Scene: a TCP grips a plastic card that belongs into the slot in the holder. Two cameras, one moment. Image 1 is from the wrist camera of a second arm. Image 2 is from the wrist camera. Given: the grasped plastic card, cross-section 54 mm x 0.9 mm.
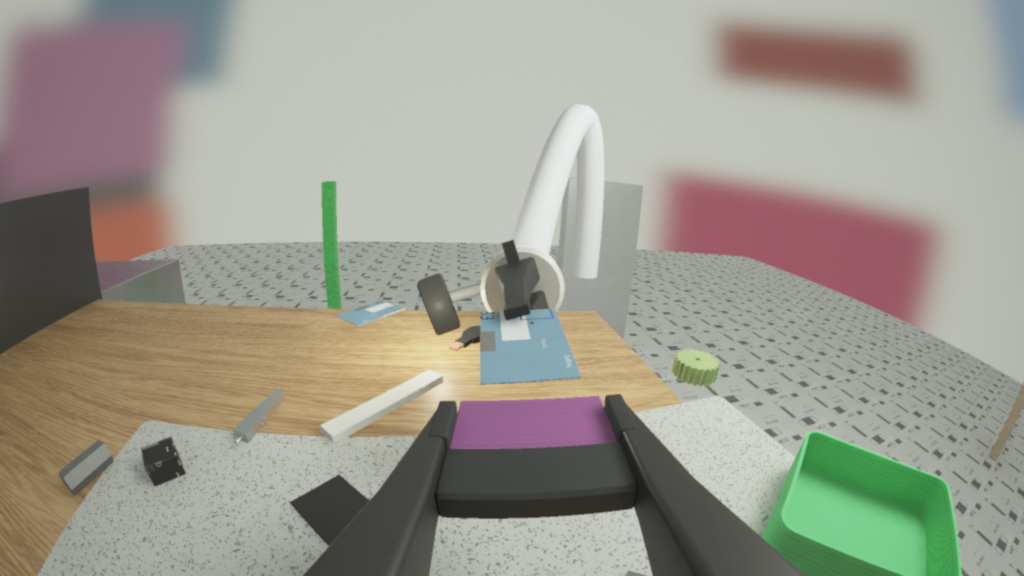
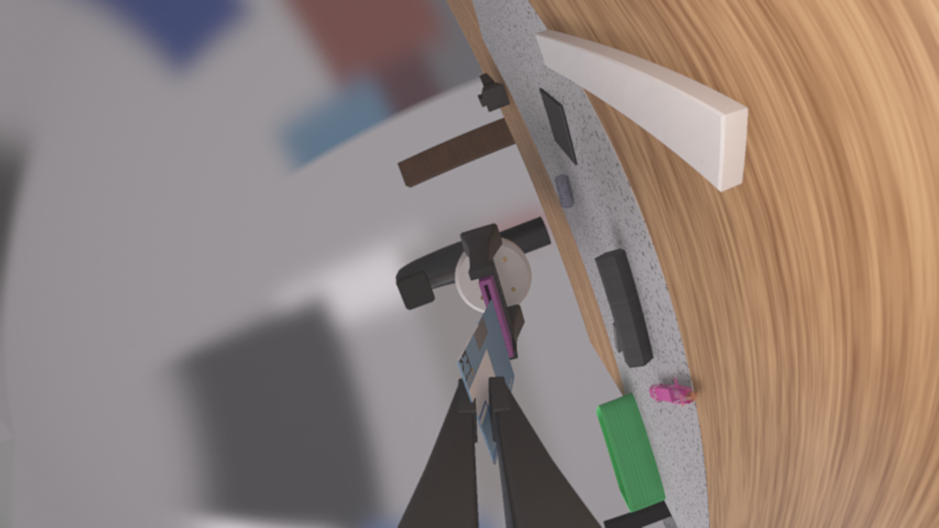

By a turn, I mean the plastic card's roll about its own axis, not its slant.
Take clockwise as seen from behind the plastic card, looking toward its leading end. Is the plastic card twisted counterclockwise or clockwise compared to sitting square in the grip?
counterclockwise

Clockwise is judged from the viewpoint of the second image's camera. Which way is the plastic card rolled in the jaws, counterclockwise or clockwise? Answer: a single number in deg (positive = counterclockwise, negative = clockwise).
15

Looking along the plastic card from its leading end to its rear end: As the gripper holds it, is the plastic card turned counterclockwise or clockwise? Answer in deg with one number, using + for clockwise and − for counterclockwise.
15

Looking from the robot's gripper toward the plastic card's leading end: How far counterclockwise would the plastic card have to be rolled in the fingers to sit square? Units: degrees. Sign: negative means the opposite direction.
-15

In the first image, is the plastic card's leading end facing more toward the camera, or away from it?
toward
